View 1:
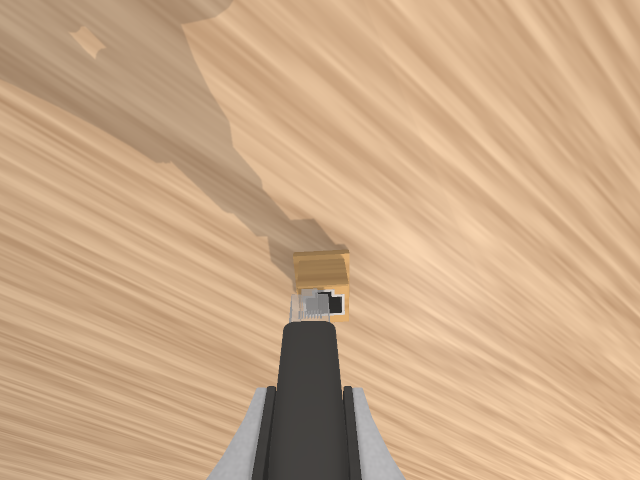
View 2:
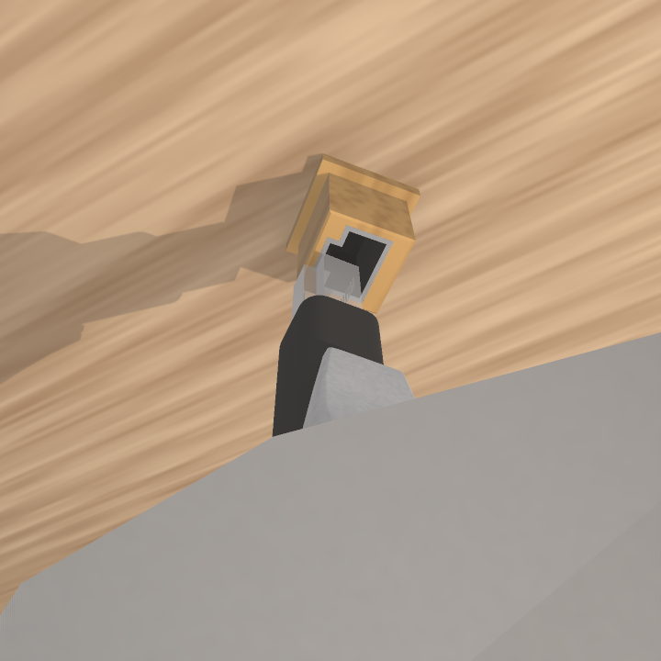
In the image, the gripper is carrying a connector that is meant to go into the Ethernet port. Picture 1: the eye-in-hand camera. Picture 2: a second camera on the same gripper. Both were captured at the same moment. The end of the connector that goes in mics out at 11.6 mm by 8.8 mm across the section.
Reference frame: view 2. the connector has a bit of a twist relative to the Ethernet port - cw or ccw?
cw
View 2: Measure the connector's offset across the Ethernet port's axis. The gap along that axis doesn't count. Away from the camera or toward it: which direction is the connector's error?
Away from the camera.
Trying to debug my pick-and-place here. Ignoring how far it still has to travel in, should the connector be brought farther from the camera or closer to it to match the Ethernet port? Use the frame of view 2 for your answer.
Closer
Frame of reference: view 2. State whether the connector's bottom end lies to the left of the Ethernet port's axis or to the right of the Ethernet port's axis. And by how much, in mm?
4.9 mm left
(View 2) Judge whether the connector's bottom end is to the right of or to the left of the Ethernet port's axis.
Left
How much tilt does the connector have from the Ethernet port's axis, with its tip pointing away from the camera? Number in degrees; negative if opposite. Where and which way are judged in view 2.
0.0
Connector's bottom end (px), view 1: (309, 301)
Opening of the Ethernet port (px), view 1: (323, 305)
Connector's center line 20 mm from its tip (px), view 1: (309, 352)
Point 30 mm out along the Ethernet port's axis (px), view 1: (328, 387)
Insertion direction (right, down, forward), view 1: [-0.02, -0.47, 0.88]
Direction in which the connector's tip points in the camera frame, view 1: [-0.03, -0.48, 0.88]
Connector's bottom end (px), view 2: (327, 285)
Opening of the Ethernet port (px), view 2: (354, 265)
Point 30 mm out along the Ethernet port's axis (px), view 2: (362, 375)
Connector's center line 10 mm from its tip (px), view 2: (328, 317)
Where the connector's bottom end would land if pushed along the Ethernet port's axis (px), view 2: (327, 279)
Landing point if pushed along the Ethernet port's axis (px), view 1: (309, 298)
